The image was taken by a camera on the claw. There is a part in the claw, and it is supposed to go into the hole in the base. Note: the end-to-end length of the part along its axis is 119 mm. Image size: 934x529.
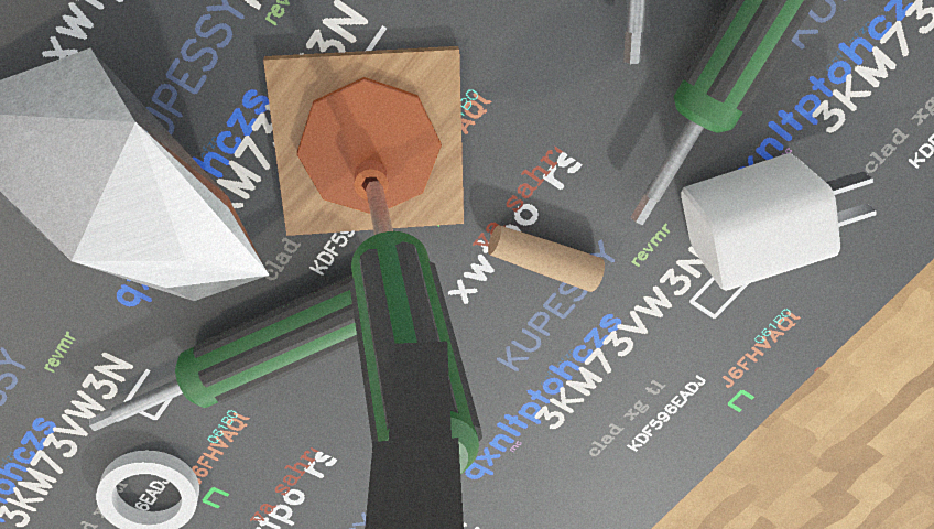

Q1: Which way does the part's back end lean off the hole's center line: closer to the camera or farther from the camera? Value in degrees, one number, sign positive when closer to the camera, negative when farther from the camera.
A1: -7
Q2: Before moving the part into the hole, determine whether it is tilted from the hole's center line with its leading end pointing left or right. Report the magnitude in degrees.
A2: Left, 4°
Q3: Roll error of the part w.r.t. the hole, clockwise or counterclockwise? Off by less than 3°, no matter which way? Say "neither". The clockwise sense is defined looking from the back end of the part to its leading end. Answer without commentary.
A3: neither
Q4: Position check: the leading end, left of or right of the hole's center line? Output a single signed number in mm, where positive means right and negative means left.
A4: 0.9
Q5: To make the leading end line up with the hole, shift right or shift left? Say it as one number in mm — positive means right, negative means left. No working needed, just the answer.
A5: -0.9
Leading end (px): (374,187)
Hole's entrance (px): (371,185)
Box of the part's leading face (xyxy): [365, 180, 382, 194]
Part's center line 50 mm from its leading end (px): (393,277)
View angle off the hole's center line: 24°
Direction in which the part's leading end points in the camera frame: [-0.18, -0.57, 0.80]
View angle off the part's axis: 31°
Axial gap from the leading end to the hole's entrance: 2.7 mm
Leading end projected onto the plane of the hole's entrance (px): (374,184)
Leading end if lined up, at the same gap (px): (371,188)
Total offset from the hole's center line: 0.9 mm
